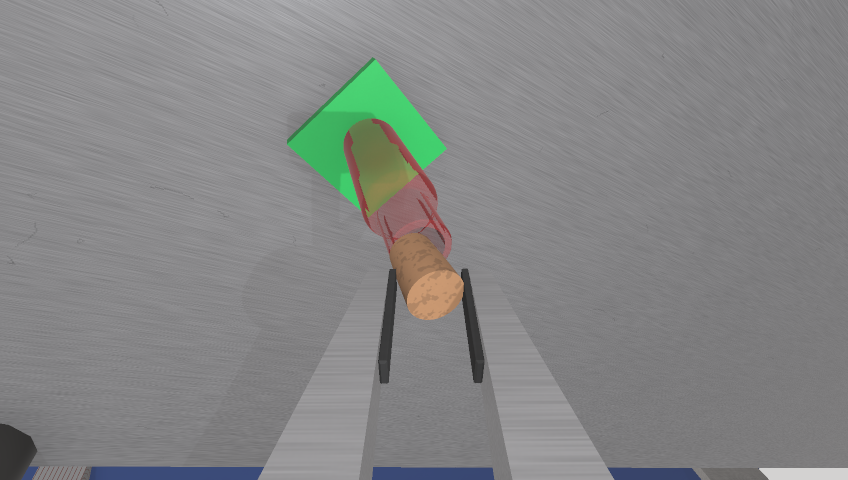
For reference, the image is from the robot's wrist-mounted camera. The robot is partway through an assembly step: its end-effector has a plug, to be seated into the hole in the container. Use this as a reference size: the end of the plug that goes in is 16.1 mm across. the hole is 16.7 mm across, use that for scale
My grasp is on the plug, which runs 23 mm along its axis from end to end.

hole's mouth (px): (421, 248)
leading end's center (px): (411, 252)
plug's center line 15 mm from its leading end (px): (426, 278)
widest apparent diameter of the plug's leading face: 44 px
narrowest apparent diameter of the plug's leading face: 36 px
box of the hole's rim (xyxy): [397, 227, 445, 269]
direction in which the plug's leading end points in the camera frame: [-0.32, -0.49, 0.81]
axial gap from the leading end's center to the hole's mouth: 2.0 mm
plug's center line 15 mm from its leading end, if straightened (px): (423, 280)
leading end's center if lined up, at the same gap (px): (423, 251)
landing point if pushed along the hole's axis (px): (409, 249)
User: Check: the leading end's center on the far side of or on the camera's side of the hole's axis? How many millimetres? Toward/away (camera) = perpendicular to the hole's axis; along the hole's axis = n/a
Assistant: 1.8 mm to the camera's side
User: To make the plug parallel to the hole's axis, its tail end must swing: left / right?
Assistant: left
